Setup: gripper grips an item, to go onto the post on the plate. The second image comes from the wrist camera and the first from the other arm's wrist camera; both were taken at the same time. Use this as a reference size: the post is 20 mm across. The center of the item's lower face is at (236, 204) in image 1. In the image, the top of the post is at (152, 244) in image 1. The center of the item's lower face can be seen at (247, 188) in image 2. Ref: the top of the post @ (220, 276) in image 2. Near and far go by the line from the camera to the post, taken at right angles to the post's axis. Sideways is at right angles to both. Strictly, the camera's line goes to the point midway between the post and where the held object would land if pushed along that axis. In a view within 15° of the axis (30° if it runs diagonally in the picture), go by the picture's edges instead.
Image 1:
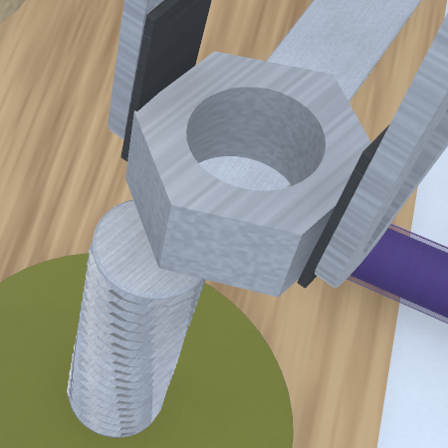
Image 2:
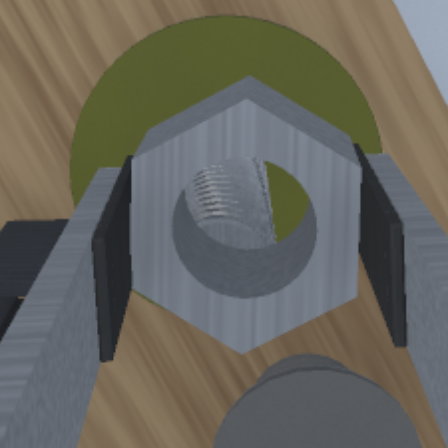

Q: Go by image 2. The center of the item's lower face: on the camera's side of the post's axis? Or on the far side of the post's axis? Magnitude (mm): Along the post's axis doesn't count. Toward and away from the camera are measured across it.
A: Camera's side, 15.2 mm
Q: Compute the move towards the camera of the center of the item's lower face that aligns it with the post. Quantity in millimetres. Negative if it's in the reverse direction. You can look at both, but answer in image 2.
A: -15.2
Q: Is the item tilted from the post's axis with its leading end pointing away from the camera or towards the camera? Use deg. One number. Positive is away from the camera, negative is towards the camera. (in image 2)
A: 0
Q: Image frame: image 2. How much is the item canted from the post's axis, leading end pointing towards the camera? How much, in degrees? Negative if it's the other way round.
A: 0
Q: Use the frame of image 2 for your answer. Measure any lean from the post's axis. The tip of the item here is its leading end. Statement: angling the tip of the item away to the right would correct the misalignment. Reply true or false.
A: false
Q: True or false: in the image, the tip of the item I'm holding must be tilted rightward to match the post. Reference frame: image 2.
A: False
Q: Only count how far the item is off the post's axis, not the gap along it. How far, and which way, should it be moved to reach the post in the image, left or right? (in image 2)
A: 4.6 mm left
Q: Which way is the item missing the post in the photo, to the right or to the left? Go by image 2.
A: It's missing it to the right.
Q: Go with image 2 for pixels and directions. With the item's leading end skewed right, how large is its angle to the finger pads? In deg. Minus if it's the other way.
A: 3
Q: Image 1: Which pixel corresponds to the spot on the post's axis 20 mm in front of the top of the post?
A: (170, 171)
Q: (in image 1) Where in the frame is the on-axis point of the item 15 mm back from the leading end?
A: (252, 145)
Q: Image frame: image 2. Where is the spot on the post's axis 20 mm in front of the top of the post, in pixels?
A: (218, 340)
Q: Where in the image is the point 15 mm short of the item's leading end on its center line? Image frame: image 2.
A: (244, 223)
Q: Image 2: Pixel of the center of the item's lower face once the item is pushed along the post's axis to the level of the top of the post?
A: (247, 186)
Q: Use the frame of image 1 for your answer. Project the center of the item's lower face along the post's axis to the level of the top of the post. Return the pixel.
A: (235, 207)
